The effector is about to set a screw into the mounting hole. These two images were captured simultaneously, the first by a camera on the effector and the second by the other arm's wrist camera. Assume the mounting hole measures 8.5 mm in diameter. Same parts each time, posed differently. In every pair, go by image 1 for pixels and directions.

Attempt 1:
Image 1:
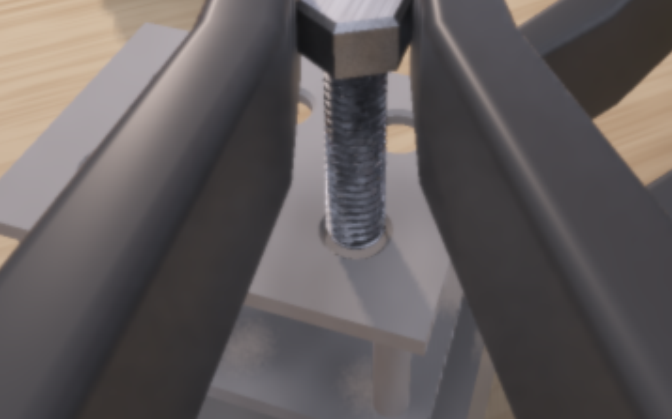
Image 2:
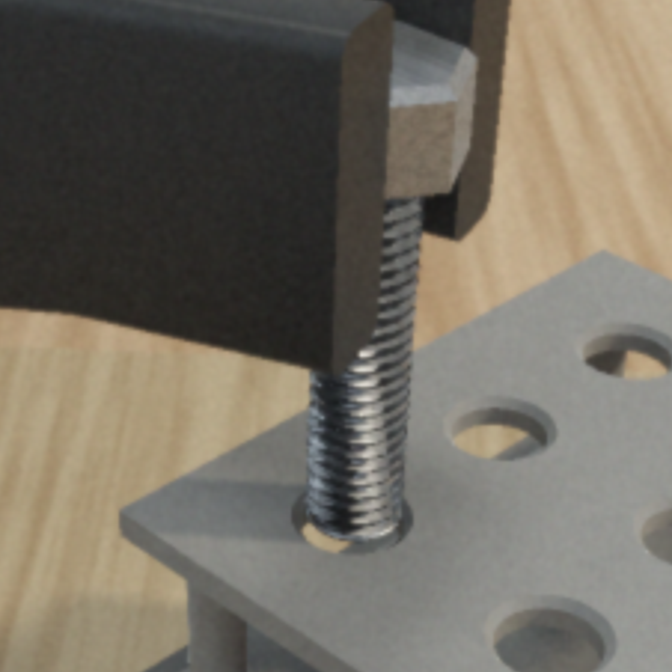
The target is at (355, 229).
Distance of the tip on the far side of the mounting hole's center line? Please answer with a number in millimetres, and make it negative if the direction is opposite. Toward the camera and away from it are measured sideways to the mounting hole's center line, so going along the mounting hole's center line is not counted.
0.1

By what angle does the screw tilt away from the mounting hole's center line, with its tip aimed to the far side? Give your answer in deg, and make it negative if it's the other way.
0
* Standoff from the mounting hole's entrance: 0.2 mm

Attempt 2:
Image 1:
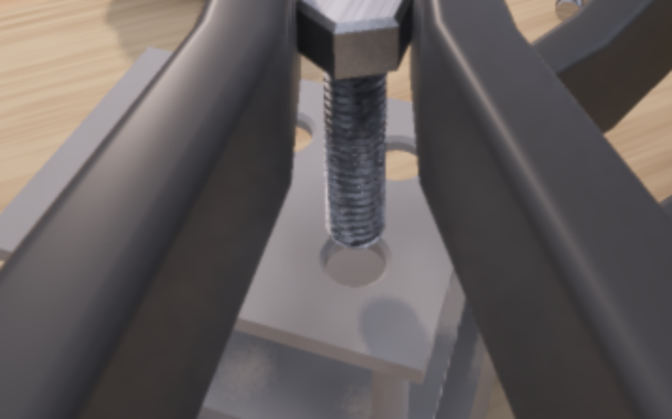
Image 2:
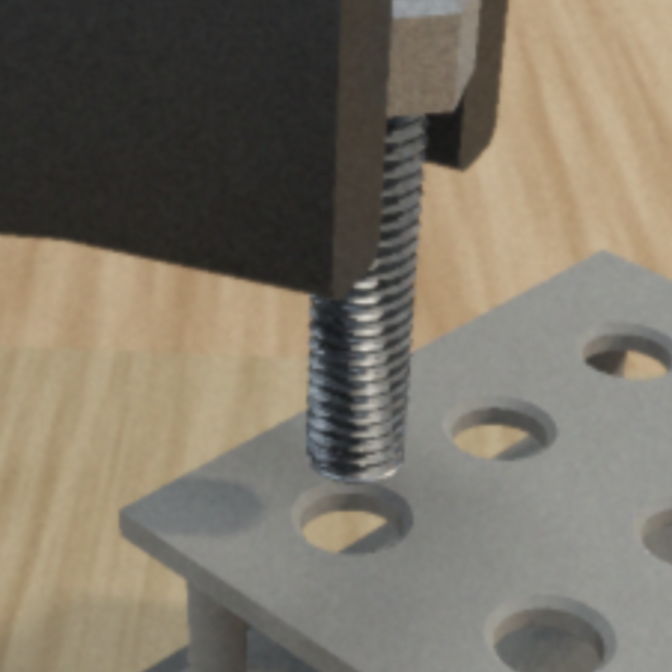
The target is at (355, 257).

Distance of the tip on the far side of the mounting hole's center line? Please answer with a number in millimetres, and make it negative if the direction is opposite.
0.0

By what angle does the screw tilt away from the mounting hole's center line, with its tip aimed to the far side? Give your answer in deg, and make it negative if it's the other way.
0
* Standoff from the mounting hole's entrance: 5.7 mm

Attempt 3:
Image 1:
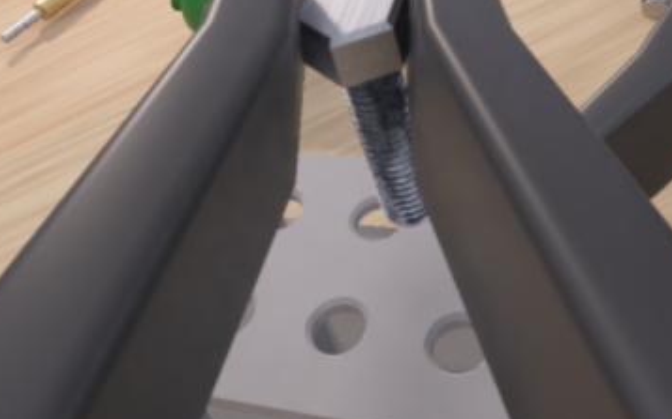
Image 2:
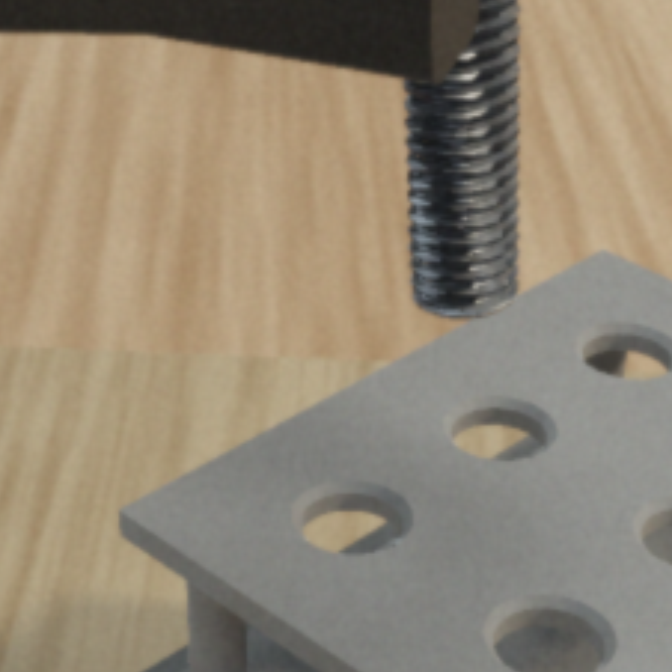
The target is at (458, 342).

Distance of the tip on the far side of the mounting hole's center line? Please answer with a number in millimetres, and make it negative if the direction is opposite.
7.3

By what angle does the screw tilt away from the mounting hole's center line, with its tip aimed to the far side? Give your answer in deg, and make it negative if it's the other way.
6
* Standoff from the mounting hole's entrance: 20.8 mm
